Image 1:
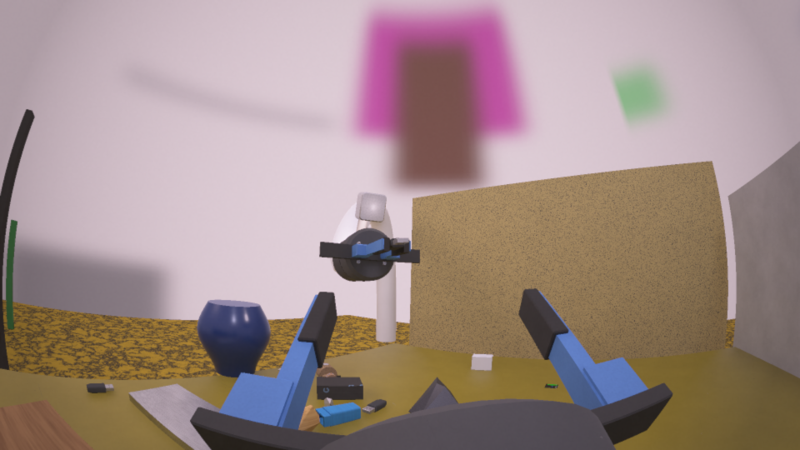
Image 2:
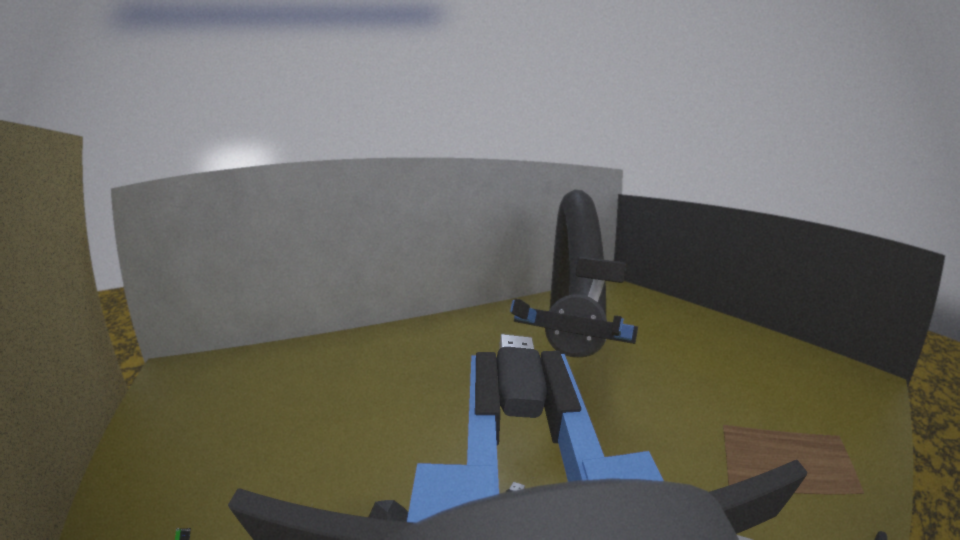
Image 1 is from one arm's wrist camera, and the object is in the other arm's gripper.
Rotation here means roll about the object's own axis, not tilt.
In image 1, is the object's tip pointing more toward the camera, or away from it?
Toward

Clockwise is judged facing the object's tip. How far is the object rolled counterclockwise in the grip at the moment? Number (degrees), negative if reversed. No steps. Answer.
7
